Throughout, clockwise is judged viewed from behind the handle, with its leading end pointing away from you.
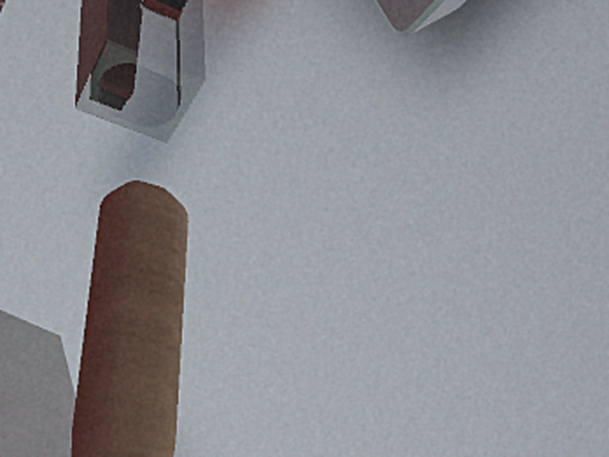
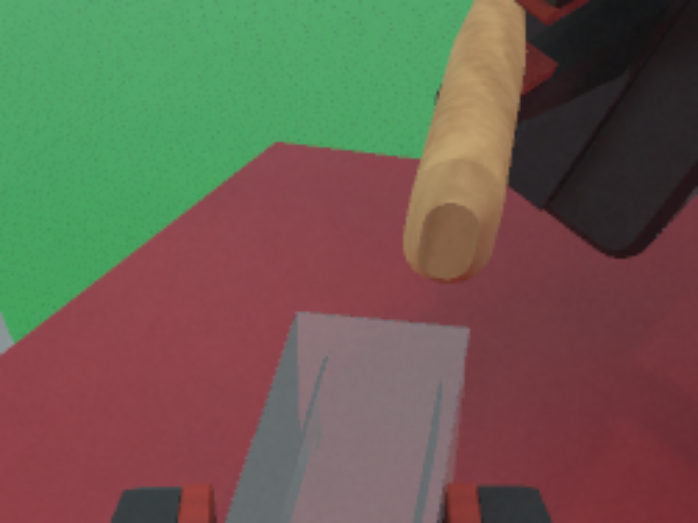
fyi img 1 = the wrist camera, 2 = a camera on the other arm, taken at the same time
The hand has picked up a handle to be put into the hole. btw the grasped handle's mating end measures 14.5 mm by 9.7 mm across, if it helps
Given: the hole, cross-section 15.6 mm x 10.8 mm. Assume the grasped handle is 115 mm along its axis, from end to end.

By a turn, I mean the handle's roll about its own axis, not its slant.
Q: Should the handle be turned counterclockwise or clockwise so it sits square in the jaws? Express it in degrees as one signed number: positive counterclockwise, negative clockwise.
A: 17.1

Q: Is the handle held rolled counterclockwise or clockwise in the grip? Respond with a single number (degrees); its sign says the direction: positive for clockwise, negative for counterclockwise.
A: 17.1
